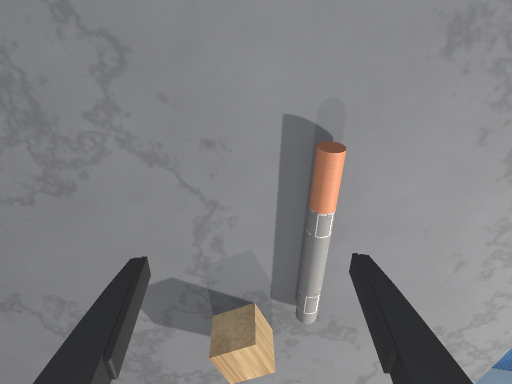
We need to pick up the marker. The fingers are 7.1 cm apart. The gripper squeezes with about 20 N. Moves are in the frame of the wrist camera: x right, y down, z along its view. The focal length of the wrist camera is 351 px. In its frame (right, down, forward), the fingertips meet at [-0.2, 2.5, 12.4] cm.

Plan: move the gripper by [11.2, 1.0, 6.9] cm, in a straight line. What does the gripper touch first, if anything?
Nothing
